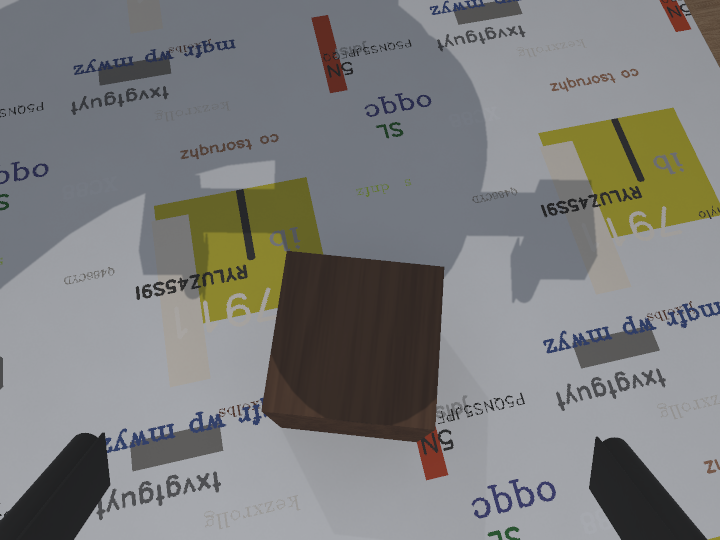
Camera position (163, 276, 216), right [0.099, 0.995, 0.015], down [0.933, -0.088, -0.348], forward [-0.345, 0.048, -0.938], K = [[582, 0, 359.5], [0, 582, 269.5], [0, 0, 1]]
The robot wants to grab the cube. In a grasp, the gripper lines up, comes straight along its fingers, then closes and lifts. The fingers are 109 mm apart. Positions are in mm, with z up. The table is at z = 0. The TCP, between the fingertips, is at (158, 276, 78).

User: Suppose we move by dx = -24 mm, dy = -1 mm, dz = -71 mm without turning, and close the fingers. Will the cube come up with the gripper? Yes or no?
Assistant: Yes
